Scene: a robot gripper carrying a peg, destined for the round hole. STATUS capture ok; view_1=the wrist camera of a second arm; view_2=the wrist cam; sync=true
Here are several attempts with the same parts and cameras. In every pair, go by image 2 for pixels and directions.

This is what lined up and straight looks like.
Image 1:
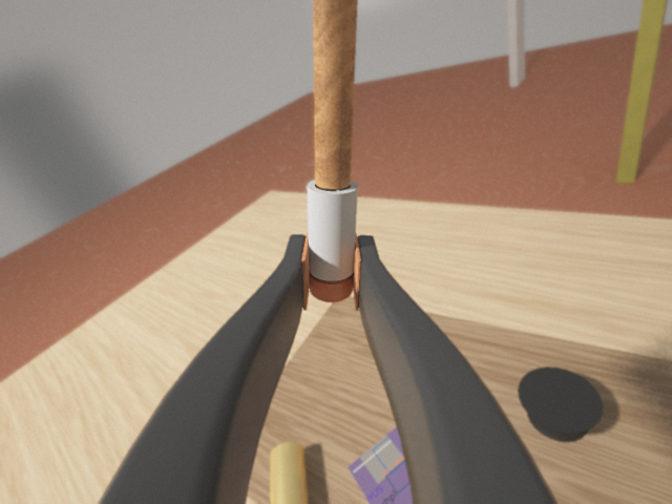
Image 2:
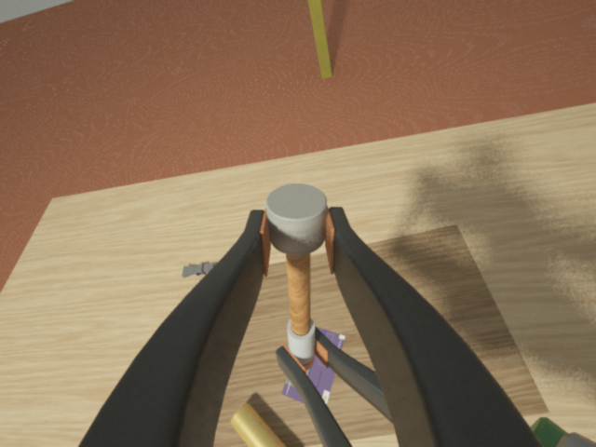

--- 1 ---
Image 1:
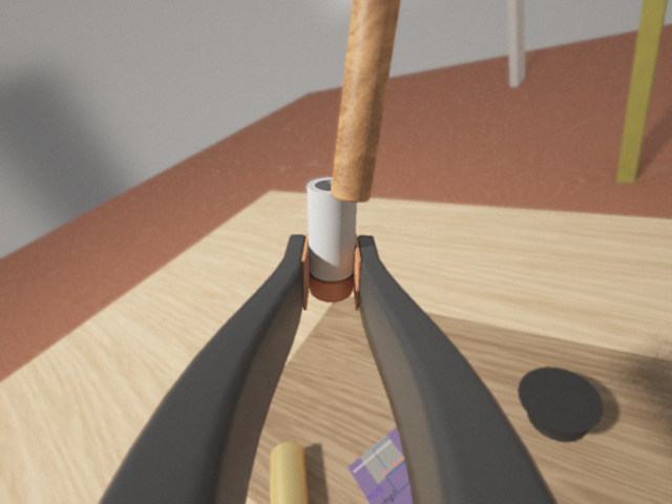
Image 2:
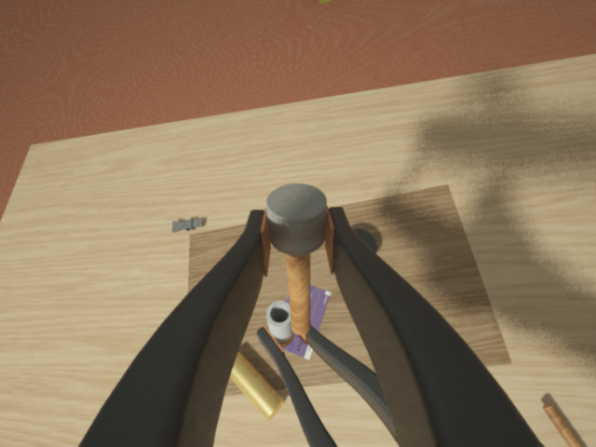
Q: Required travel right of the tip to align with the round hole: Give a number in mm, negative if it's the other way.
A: -10.4

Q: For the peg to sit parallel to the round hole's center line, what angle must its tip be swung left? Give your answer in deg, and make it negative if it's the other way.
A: 0

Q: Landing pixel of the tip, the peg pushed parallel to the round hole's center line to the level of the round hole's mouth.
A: (300, 327)

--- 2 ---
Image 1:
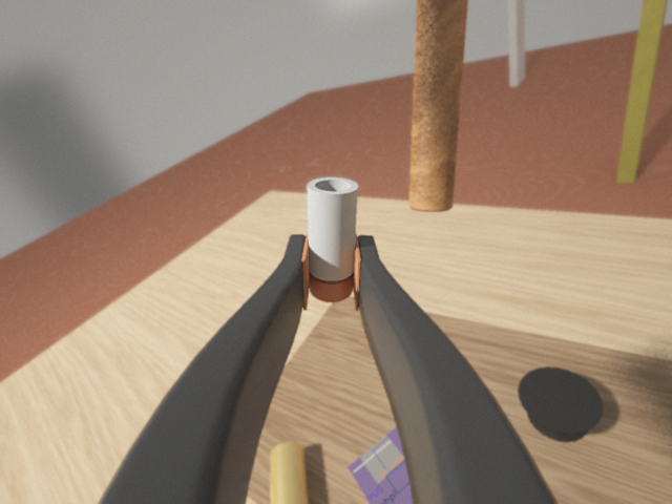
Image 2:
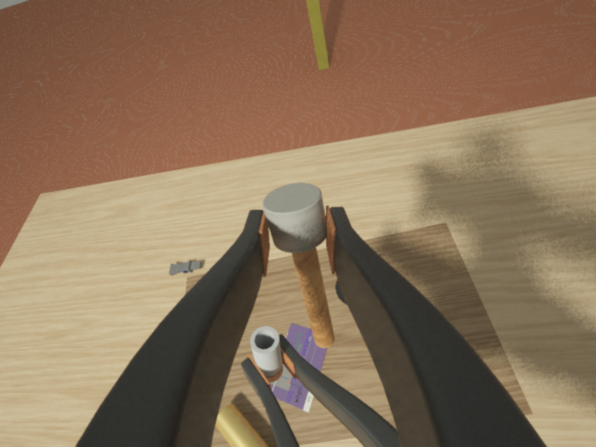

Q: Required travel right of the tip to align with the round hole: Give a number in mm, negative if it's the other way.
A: -29.0

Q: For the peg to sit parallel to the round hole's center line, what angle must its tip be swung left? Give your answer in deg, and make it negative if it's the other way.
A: 9

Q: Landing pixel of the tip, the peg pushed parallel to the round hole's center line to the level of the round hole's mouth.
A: (324, 340)
